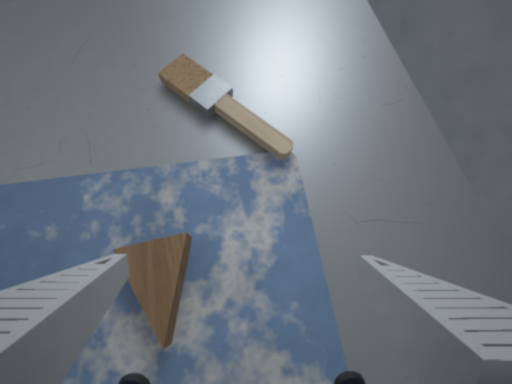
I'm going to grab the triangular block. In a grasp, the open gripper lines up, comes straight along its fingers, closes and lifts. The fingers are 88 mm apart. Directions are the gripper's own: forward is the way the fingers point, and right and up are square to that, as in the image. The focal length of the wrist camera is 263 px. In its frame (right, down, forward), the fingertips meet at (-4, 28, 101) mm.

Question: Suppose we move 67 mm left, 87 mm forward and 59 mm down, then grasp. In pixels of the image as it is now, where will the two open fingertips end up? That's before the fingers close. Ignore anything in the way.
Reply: (95, 275) and (214, 276)

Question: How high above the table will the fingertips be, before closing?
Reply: 16 mm

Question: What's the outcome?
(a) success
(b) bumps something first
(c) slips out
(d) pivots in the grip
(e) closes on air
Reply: a
